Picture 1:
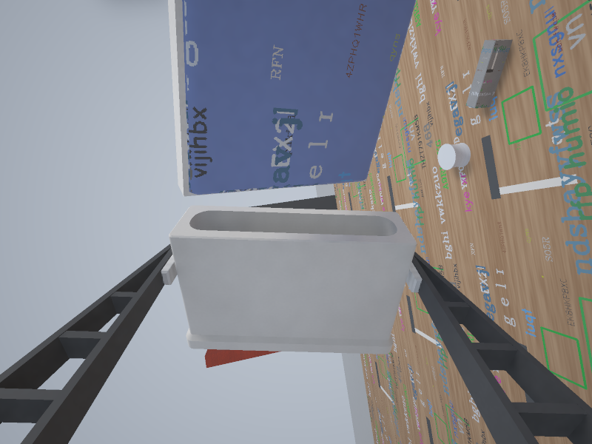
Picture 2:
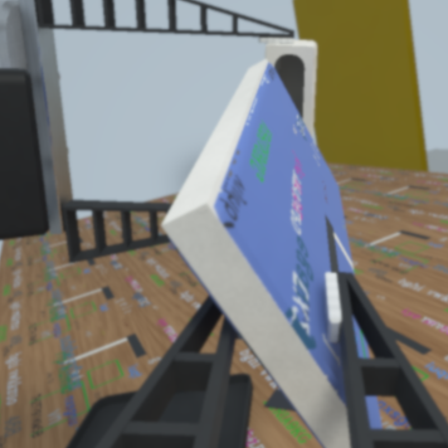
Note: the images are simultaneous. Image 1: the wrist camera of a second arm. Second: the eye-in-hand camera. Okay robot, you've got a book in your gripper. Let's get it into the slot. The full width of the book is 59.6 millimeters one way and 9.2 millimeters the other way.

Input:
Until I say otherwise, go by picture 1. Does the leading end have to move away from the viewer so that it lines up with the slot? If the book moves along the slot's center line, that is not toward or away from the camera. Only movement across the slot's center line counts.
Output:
No

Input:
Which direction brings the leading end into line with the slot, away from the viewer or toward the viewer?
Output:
Toward

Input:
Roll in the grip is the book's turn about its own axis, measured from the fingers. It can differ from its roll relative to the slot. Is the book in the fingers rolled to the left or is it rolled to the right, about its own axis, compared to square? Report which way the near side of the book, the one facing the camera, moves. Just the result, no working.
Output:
Right

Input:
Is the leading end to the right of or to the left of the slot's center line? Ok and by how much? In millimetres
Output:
Left, 2.4 mm

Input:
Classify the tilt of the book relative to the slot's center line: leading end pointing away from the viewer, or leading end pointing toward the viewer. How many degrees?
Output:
Toward, 1.1°

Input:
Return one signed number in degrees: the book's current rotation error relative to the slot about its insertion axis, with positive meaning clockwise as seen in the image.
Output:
-30.2

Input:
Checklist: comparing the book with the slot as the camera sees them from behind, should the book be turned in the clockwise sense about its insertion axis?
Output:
Yes
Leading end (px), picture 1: (287, 182)
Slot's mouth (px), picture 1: (293, 222)
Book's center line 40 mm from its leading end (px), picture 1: (309, 22)
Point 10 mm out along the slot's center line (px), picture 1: (294, 192)
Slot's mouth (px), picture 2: (287, 134)
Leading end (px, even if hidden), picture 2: (296, 133)
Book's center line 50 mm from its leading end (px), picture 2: (295, 185)
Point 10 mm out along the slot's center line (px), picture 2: (286, 139)
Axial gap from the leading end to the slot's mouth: 11.4 mm
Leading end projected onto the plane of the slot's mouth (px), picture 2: (297, 128)
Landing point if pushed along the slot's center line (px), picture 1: (286, 215)

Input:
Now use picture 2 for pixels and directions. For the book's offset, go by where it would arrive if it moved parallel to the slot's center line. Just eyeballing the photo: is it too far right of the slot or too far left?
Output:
It's too far right.

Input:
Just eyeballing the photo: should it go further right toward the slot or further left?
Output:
It should go further left.
